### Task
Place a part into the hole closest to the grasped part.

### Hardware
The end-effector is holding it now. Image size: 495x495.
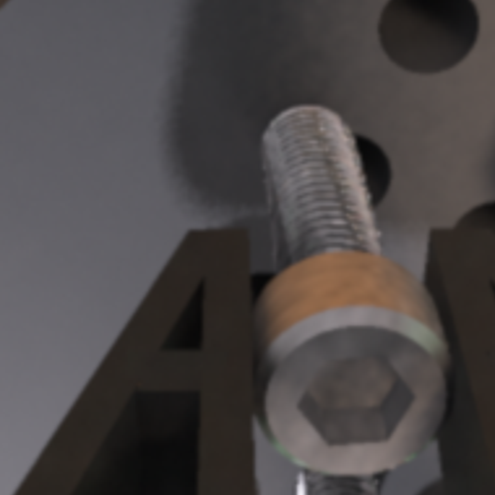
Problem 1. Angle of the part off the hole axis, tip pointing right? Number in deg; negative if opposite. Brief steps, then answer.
Tip at (307, 144)
30 mm back along its center line: (346, 352)
If it were straight, that would be at (335, 351)
The difference has a component of 11.5 px right
At about 15.8 px/mm, that's 11.5 / 15.8 = 0.7 mm
Its rear end leans asin(0.7 / 30) = 1° that way, so its tip points left
So: -1
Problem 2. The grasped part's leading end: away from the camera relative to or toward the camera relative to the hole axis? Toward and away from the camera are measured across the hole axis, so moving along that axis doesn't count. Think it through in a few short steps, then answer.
Tip at (307, 144), hole at (343, 176)
Gap along the axis ≈ 1.7 mm
Pushed straight in, it lands at (306, 136)
Its miss has a component of 45.3 px toward the camera
Scale that way ≈ 10.19 px/mm
Offset = 45.3 / 10.19 = 4.4 mm
So: Toward
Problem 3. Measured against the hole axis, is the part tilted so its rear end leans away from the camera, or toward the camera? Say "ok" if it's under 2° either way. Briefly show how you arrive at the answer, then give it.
If it were straight, the part would be seen about 26° from end-on
It's seen about 26° from end-on
Its rear end leans 26 - 26 = 0°
So: ok
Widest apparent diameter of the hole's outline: 97 px
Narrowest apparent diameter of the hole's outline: 85 px
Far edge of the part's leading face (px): (313, 183)
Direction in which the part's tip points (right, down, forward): [-0.02, -0.37, 0.93]
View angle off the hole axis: 28°
